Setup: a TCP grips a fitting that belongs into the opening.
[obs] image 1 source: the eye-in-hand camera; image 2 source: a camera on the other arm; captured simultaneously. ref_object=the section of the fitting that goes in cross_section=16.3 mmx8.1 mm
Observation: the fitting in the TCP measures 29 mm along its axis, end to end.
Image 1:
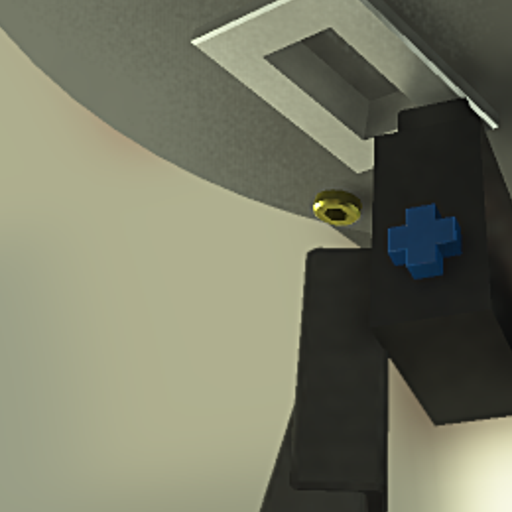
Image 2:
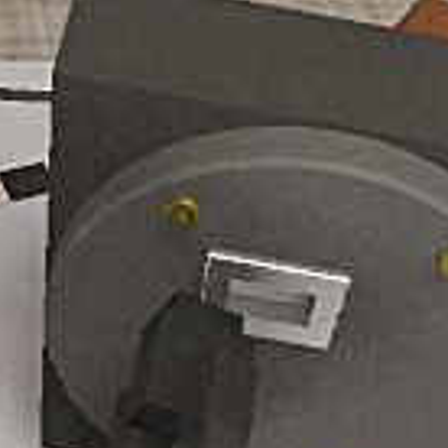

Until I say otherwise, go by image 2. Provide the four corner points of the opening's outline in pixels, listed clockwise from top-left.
[231, 279], [317, 295], [307, 328], [224, 312]

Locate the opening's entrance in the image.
[270, 304]

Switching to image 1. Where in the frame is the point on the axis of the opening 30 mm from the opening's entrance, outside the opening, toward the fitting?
[304, 334]

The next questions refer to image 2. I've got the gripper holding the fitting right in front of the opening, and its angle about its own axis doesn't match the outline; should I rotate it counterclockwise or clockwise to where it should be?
Rotate it 19° counterclockwise.

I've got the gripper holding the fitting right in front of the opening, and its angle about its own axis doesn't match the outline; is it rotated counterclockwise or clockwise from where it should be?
It's rotated 19° clockwise from where it should be.

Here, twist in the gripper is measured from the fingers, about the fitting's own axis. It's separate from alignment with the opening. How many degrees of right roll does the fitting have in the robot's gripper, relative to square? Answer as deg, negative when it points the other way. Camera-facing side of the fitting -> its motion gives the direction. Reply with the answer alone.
-18

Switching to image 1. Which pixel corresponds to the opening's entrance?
[348, 88]

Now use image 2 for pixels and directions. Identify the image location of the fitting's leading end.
[202, 312]

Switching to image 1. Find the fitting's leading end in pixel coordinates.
[451, 145]

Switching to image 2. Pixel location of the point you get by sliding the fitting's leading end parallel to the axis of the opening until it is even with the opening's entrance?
[203, 308]

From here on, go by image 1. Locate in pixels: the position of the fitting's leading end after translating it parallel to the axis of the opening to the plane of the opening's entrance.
[452, 138]

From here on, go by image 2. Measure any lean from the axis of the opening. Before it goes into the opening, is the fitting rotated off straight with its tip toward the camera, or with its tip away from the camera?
It's rotated with its tip toward the camera.

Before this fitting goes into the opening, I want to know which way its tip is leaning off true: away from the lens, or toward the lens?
Toward the lens

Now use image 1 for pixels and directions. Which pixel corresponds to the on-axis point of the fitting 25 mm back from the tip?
[459, 334]

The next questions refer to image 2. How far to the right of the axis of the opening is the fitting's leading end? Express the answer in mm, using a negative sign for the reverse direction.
-14

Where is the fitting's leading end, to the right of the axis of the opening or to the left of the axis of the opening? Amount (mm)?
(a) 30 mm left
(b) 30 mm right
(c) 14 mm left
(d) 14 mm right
c

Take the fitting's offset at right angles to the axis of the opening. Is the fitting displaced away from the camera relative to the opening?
Yes

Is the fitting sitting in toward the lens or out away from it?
out

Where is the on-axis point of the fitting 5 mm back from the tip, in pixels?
[199, 331]

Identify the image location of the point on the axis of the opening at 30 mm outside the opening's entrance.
[254, 414]
